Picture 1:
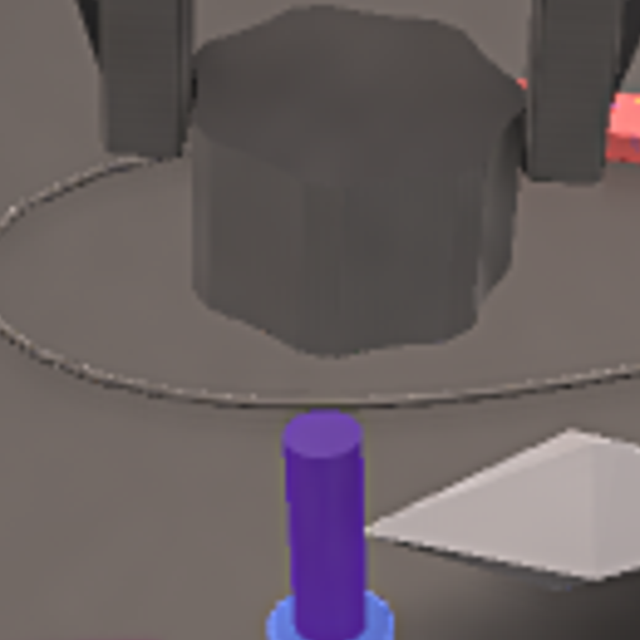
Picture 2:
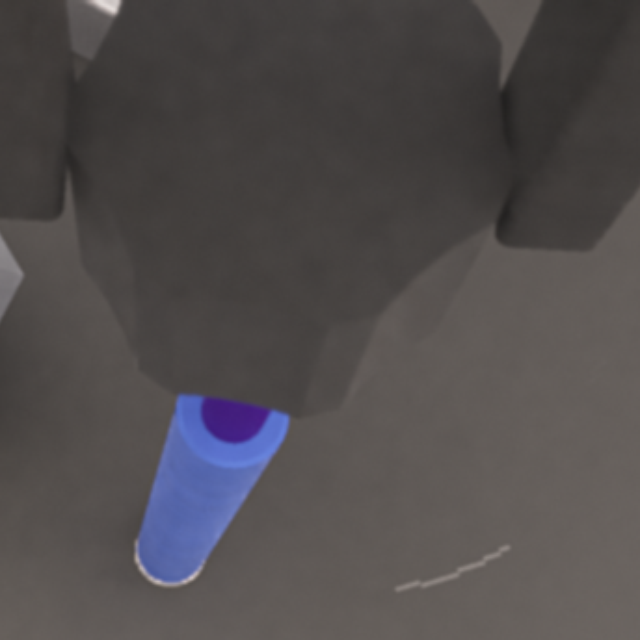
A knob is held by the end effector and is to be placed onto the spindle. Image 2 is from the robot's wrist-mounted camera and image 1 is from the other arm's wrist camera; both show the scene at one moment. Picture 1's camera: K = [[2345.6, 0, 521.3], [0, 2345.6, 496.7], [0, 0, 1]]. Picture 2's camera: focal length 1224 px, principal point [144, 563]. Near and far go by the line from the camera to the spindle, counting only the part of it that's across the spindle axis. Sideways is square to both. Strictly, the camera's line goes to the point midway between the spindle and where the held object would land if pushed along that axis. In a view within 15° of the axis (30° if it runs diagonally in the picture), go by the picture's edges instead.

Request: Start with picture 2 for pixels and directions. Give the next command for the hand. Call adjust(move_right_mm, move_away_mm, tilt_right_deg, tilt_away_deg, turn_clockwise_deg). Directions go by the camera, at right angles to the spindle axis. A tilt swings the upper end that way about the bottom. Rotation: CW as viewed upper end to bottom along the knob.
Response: adjust(3.0, 0.3, 5, -2, 0)
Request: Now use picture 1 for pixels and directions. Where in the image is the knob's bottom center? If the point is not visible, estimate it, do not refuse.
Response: [347, 260]
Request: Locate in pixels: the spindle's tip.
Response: [322, 433]
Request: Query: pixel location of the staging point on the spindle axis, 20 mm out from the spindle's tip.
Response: [315, 258]
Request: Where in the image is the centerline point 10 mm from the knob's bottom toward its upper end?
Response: [351, 167]
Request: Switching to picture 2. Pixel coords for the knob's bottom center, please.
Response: [268, 244]
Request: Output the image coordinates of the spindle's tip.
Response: [265, 340]
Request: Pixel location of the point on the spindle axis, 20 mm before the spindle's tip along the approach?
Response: [304, 255]
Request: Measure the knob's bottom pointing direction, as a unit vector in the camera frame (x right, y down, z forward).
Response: [0.01, 0.22, 0.98]
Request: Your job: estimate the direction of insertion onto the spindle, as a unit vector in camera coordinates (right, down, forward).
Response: [-0.06, 0.16, 0.99]
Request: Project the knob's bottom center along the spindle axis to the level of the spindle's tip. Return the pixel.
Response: [235, 332]
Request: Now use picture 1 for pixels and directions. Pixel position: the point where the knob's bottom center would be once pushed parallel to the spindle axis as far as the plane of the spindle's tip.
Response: [352, 437]
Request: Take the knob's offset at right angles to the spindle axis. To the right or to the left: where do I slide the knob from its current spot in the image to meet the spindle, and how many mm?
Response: To the left, 3 mm
